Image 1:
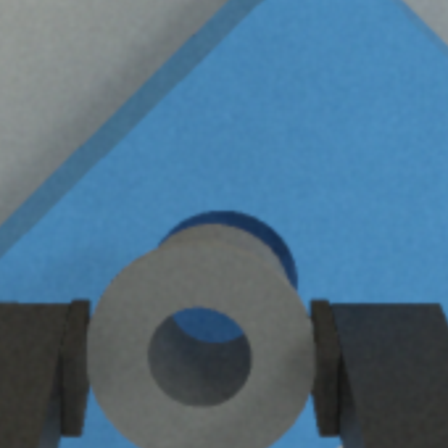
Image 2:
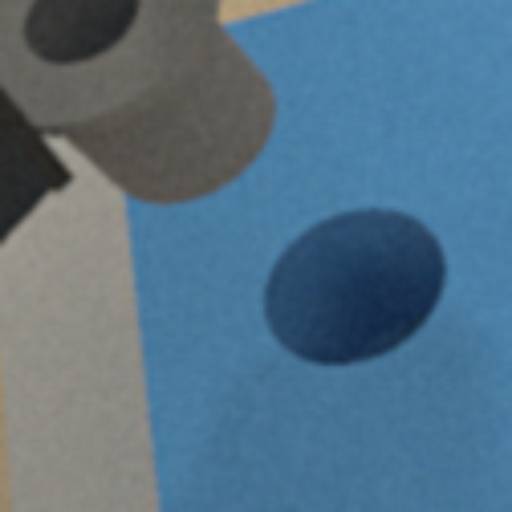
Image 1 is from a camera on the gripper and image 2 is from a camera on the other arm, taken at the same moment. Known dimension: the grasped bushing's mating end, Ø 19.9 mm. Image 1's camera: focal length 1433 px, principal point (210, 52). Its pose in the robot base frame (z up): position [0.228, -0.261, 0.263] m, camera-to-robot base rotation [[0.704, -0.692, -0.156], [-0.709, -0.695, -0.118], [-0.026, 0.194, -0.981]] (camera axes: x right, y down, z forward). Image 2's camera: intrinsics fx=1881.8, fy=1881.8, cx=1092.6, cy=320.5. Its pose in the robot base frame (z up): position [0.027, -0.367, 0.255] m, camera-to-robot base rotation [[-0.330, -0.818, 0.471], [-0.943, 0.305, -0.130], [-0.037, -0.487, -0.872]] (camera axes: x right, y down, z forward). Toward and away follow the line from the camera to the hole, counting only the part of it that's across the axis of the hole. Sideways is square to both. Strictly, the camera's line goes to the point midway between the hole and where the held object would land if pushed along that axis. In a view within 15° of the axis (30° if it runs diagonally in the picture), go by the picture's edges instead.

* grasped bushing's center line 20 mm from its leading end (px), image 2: (87, 21)
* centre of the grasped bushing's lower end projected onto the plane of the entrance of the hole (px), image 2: (296, 263)
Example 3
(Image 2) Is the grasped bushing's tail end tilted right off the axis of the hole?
no
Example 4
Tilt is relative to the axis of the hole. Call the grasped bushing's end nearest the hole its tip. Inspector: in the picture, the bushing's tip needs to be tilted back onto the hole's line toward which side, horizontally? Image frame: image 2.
Left
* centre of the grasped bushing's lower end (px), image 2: (189, 128)
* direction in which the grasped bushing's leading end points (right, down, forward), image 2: [0.09, 0.45, 0.89]
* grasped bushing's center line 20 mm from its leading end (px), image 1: (200, 354)
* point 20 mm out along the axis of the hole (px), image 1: (220, 333)
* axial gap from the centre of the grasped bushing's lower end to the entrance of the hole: 29.5 mm
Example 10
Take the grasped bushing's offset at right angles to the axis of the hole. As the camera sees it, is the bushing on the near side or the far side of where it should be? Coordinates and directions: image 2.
the far side
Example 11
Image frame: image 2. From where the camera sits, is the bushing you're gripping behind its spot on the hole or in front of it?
Behind
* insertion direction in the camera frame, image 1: [0.03, -0.19, 0.98]
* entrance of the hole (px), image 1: (222, 282)
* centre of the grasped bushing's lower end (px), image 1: (214, 298)
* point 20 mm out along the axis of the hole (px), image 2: (289, 197)
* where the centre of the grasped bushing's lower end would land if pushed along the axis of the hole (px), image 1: (219, 227)
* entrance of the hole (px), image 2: (354, 285)
